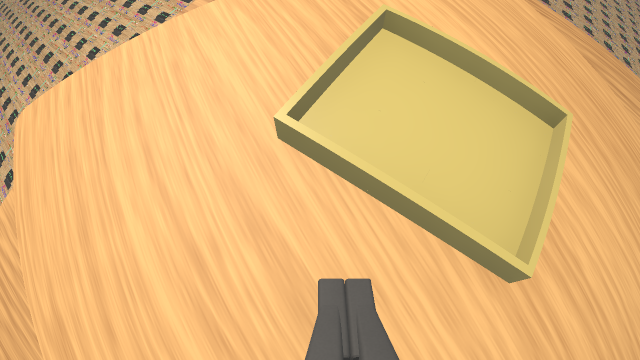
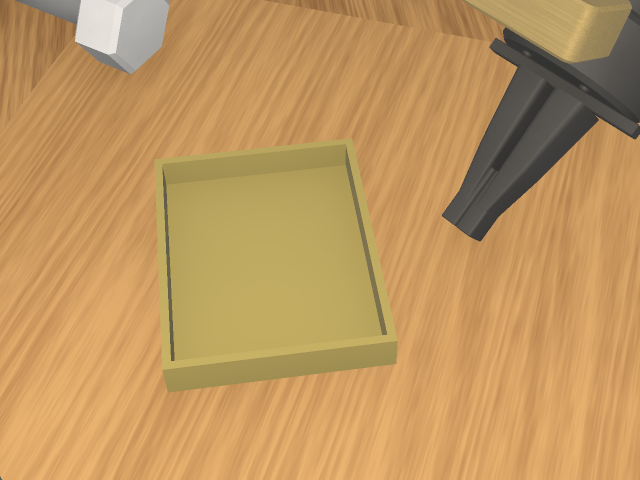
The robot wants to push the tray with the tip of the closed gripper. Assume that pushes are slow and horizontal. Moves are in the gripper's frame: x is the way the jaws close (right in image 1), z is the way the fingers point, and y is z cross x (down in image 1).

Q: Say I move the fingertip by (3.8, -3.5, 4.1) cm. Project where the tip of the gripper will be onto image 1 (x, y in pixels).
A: (427, 165)

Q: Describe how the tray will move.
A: It slides along with almost no turn.
